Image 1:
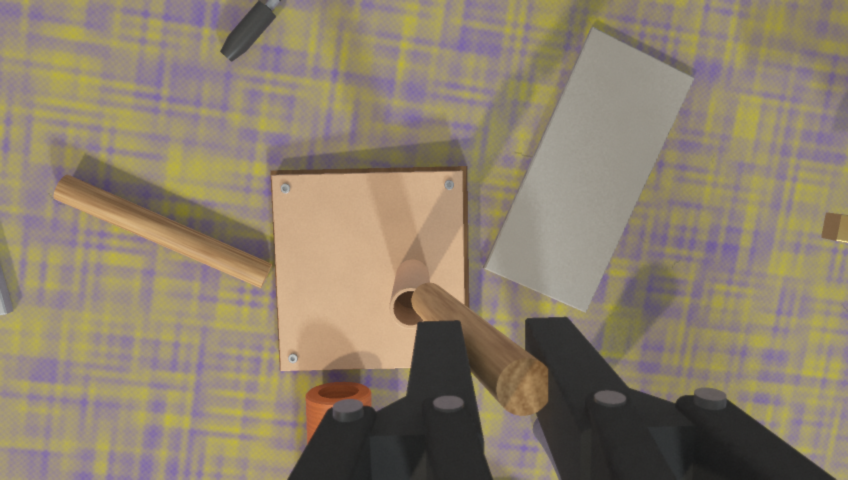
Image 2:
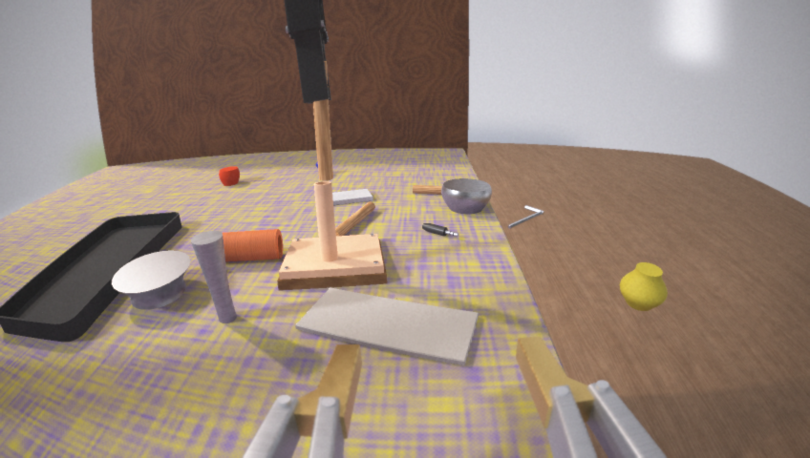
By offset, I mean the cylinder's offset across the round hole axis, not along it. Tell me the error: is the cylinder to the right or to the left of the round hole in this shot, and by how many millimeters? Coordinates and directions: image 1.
To the right, 5.6 millimeters
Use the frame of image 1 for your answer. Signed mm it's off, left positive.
-5.6 mm
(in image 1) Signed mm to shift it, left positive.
5.6 mm
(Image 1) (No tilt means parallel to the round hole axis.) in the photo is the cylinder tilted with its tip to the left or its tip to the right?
left
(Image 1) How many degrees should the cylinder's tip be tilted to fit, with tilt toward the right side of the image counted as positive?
11°
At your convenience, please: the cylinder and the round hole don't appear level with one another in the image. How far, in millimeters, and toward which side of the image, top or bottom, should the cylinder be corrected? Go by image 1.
Toward the bottom, 3.6 mm
